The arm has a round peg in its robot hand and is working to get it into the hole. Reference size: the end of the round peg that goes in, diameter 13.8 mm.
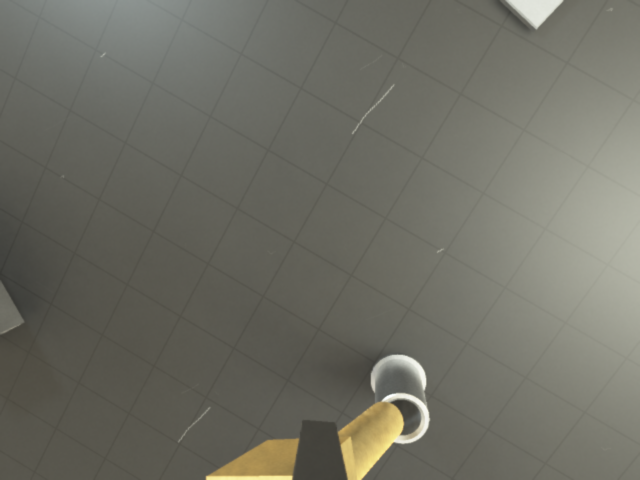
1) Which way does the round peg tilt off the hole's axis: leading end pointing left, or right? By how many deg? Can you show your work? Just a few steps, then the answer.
Leading end at (385, 420)
30 mm back along its center line: (357, 446)
If it were straight, that would be at (386, 472)
The difference has a component of 27.1 px left
At about 3.24 px/mm, that's 27.1 / 3.24 = 8.4 mm
Its rear end leans asin(8.4 / 30) = 16° that way, so its leading end points right
=> right, 16 deg
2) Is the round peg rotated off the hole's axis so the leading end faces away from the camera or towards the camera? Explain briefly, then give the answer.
Leading end at (385, 420)
30 mm back along its center line: (357, 446)
If it were straight, that would be at (386, 472)
The difference has a component of 22.0 px towards the camera
At about 2.97 px/mm, that's 22.0 / 2.97 = 7.4 mm
Its rear end leans asin(7.4 / 30) = 14° that way, so its leading end points away from the camera
=> away
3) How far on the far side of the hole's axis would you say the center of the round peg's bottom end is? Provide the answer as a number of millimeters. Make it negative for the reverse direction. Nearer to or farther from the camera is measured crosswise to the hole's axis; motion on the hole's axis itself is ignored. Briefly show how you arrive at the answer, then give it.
Leading end at (385, 420), hole at (401, 419)
Gap along the axis ≈ 8.9 mm
Pushed straight in, it lands at (384, 408)
Its miss has a component of 10.9 px towards the camera
Scale that way ≈ 2.4 px/mm
Offset = 10.9 / 2.4 = 4.5 mm
=> -4.5
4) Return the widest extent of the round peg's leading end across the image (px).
40 px
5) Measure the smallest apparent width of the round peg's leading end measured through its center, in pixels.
34 px
